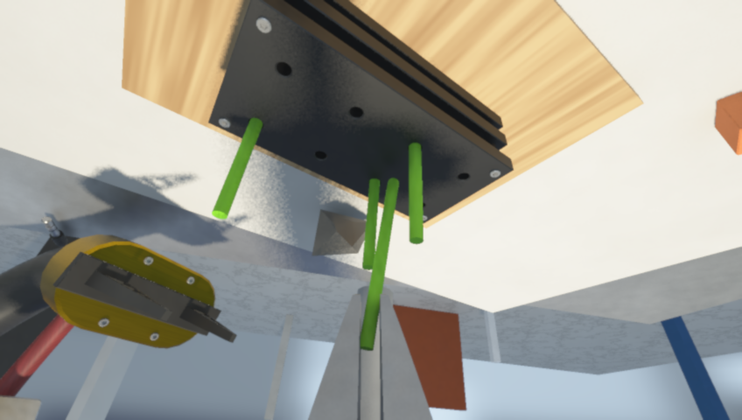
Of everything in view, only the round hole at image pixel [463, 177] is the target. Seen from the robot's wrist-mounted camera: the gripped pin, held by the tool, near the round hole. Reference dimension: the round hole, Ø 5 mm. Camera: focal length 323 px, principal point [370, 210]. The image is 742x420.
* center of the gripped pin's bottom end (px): [393, 179]
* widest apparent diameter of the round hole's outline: 12 px
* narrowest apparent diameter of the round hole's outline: 7 px
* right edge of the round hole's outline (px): [469, 176]
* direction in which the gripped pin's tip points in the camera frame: [0.17, -0.80, 0.58]
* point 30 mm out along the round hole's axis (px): [471, 235]
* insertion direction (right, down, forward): [0.07, -0.82, 0.56]
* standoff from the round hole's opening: 4.5 mm
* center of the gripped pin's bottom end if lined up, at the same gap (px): [464, 185]
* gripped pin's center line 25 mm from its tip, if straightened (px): [392, 228]
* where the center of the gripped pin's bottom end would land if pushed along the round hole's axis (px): [394, 171]
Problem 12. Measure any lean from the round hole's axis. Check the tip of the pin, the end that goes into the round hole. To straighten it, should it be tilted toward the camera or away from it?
Toward the camera
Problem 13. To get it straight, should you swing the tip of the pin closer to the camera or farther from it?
closer
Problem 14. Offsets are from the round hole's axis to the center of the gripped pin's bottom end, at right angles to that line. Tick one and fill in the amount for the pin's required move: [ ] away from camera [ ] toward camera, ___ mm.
Away from camera, 6.7 mm
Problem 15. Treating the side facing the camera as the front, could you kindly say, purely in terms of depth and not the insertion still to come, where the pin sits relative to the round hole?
In front of it
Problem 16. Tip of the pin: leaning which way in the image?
Right
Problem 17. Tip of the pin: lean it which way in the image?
Left
